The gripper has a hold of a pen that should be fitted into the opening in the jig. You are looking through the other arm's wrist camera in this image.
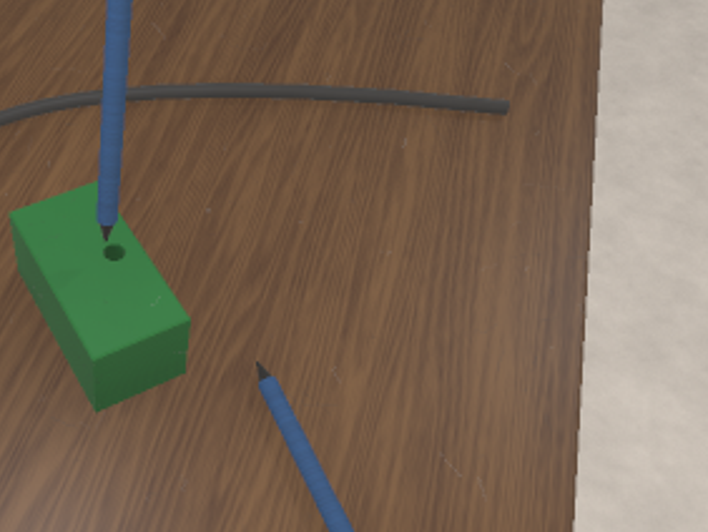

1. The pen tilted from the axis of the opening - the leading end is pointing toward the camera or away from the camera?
Toward
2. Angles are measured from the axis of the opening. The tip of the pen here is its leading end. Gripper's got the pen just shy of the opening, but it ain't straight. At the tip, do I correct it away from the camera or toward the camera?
Away
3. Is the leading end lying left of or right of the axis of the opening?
Left
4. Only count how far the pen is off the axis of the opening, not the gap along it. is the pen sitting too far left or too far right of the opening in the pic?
too far left
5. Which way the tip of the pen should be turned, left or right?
It should be turned to the right.
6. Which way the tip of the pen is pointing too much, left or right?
It points too much to the left.
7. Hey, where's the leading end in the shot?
[105, 241]
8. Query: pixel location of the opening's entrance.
[114, 251]
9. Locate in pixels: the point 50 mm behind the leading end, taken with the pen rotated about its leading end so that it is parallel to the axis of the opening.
[102, 131]
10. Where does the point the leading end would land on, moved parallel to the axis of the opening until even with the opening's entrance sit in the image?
[106, 256]
